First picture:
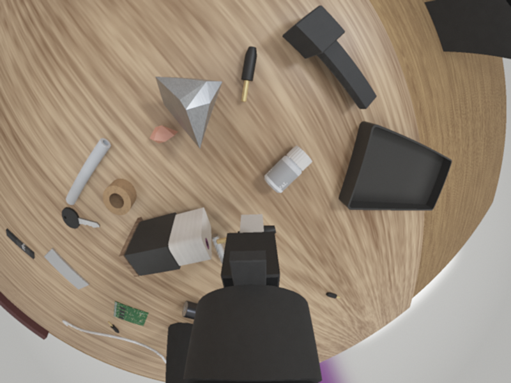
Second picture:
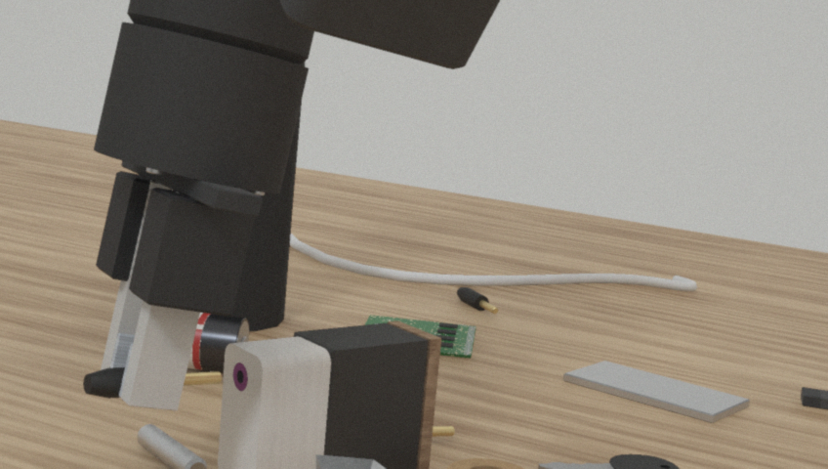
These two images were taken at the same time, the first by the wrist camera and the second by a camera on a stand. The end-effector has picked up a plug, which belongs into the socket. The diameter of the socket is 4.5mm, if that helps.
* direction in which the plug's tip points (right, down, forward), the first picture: [-0.98, 0.22, -0.01]
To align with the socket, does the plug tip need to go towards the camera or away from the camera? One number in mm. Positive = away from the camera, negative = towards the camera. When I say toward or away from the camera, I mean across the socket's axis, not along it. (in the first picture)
0.5
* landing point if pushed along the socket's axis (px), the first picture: (207, 244)
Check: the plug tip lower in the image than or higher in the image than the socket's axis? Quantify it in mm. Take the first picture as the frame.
lower, 0.3 mm
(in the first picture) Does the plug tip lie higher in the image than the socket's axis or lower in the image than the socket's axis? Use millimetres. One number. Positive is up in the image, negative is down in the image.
-0.3
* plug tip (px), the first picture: (216, 241)
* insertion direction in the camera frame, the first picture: [-0.97, 0.25, -0.06]
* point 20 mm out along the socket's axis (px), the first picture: (231, 237)
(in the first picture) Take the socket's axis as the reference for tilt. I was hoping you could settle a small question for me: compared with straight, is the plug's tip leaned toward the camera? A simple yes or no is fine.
No
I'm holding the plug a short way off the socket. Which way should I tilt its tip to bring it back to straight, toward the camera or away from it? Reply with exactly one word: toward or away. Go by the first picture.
toward
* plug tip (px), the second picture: (219, 377)
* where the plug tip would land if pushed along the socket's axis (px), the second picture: (240, 375)
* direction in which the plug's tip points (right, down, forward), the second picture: [0.78, 0.03, 0.62]
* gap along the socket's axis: 7.8 mm
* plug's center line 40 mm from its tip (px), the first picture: (267, 231)
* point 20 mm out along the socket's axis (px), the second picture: (186, 383)
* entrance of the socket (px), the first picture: (207, 243)
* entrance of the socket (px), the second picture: (240, 376)
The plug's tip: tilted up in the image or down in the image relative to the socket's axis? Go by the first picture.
up
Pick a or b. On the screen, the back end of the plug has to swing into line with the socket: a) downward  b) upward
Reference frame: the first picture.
b
